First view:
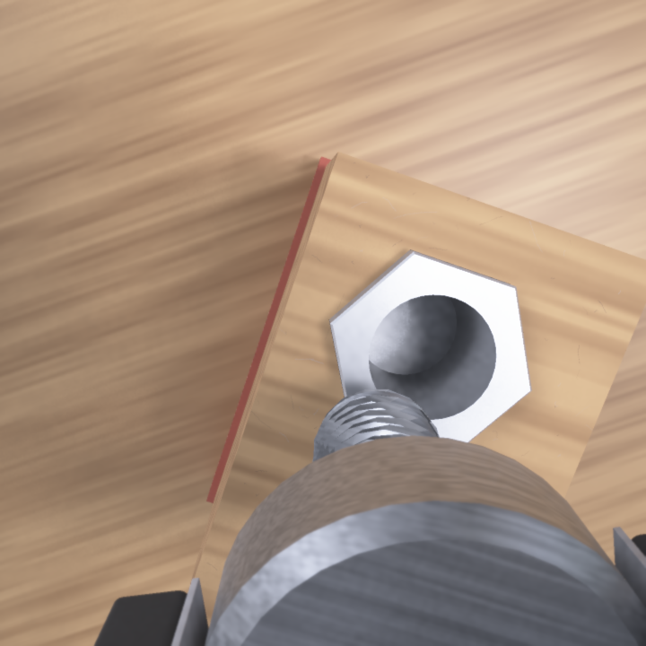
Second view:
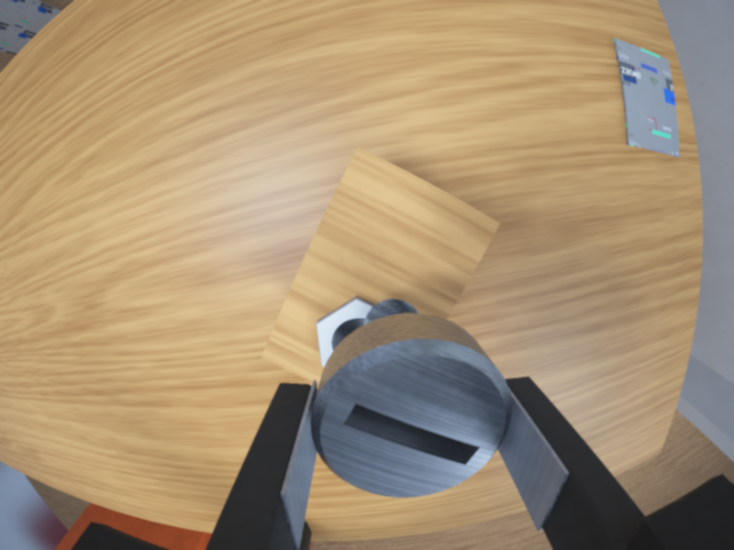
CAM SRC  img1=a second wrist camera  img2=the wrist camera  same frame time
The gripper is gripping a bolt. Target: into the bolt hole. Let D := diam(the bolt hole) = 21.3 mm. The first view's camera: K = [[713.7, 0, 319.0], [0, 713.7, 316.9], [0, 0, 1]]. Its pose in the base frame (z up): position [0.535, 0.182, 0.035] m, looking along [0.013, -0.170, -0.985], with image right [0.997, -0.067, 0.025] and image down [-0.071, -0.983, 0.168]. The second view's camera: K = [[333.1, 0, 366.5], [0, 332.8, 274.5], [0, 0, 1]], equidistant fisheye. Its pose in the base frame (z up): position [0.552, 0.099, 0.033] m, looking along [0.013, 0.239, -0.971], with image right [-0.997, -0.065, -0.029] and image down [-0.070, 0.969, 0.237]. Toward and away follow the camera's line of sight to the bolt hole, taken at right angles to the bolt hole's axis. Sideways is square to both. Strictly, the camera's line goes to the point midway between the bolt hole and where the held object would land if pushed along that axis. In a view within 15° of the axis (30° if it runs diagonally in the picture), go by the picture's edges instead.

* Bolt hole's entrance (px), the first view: [432, 358]
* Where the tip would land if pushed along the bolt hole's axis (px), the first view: [371, 430]
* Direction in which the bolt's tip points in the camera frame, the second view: [0.00, -0.20, 0.98]
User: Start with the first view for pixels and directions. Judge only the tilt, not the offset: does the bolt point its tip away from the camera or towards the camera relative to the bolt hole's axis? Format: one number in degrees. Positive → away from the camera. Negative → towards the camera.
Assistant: -1
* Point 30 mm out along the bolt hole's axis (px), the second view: [354, 388]
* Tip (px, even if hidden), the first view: [375, 446]
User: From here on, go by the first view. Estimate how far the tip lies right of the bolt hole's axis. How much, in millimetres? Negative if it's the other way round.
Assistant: -15
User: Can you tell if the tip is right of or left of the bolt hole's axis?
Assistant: Left
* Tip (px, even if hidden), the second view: [392, 325]
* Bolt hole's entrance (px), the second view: [359, 344]
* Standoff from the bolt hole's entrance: 8 mm
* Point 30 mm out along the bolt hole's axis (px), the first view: [476, 412]
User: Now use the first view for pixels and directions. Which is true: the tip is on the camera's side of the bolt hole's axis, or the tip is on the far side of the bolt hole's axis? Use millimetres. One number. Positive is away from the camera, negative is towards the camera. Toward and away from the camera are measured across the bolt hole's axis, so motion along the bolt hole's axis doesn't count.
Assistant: +7
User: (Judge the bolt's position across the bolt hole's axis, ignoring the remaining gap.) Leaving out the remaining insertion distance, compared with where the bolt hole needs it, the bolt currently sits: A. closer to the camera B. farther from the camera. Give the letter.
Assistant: B
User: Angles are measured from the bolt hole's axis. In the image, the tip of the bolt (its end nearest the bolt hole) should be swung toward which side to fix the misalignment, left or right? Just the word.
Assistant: left
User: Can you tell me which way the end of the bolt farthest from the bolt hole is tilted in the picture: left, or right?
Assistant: Left
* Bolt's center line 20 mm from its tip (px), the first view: [387, 505]
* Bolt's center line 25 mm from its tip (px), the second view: [399, 357]
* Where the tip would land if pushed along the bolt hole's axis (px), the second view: [391, 317]
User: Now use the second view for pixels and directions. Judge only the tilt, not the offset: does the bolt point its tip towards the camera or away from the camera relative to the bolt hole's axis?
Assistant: Away
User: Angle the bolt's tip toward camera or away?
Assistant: toward
